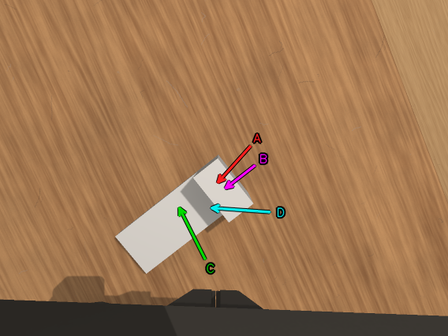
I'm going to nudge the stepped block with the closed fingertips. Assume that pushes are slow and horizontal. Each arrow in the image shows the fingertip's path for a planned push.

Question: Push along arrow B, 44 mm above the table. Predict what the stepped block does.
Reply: It slides along with almost no turn.
